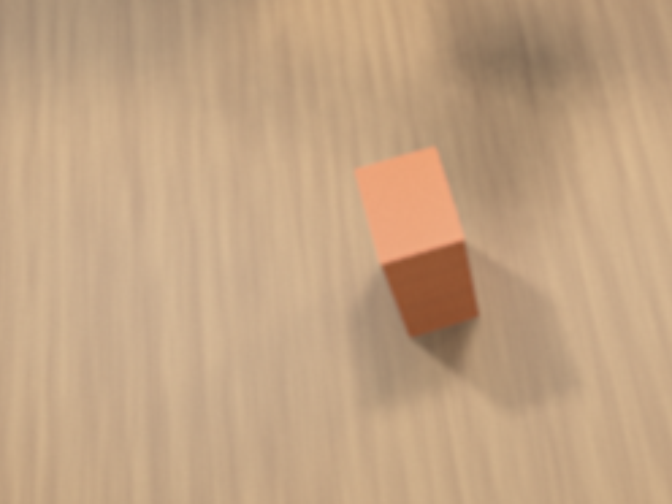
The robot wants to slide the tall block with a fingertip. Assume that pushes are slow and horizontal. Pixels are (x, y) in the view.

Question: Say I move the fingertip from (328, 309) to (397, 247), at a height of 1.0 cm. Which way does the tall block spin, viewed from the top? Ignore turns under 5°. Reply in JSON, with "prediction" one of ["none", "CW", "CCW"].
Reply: {"prediction": "CW"}
